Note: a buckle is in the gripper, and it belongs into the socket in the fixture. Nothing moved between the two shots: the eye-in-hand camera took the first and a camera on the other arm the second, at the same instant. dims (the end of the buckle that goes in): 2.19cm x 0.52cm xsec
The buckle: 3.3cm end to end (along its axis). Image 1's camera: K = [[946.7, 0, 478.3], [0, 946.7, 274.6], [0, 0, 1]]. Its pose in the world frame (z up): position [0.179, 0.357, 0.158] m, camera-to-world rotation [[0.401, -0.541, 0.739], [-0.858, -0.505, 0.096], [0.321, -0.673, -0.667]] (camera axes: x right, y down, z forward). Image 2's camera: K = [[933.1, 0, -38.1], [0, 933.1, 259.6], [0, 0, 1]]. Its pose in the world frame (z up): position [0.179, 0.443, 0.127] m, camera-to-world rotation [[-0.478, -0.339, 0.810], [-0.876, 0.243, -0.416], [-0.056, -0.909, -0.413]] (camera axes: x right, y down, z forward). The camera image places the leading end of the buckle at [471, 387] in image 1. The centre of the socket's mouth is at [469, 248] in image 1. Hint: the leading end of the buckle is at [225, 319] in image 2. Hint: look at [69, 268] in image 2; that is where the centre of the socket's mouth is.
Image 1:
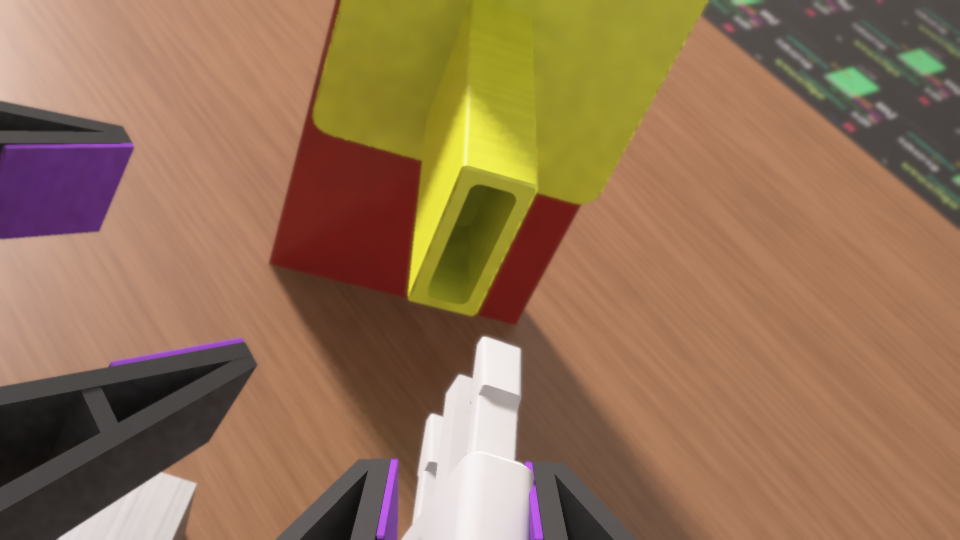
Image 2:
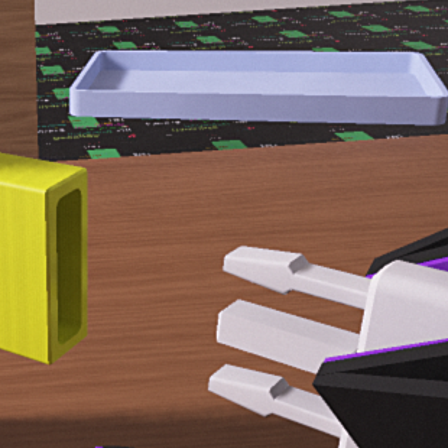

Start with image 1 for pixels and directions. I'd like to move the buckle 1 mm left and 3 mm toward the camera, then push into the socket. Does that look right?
No. Swing the buckle's back end 3° right, pivoting on its tip. Turn it 4° counterclockwise, as seen from its back end. Then make that move, and push it straight in.
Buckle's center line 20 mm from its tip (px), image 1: [457, 525]
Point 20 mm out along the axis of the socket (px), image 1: [464, 353]
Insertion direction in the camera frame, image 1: [0.02, -0.70, 0.72]
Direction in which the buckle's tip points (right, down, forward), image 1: [0.07, -0.70, 0.71]
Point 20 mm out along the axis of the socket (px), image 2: [198, 301]
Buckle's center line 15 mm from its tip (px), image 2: [338, 354]
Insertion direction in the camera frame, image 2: [-0.79, -0.21, 0.57]
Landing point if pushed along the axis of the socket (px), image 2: [76, 280]
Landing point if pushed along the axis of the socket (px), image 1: [475, 264]
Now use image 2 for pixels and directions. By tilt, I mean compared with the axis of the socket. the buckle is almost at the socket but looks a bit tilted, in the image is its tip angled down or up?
its tip is angled up.
